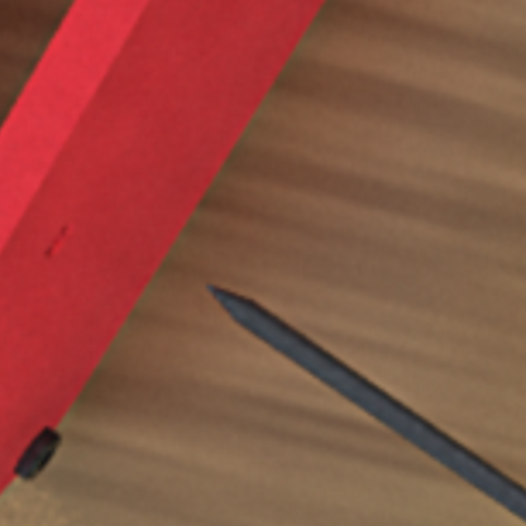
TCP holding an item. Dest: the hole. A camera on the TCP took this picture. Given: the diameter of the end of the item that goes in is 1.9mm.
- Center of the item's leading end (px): (207, 285)
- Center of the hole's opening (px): (59, 241)
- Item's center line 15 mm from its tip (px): (399, 418)
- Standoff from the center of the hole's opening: 10 mm
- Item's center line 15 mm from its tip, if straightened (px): (399, 417)
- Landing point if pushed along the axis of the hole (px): (67, 189)
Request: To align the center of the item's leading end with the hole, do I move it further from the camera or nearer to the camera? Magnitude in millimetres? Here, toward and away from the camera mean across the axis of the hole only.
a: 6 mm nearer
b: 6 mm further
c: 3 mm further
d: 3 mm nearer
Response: b
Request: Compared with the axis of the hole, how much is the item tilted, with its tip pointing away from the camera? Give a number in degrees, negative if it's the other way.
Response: 0
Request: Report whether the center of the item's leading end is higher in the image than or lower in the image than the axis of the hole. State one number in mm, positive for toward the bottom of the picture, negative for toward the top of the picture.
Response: -3
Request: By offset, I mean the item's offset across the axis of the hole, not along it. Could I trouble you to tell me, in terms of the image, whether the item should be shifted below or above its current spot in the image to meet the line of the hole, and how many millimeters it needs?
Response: Below, 3 mm
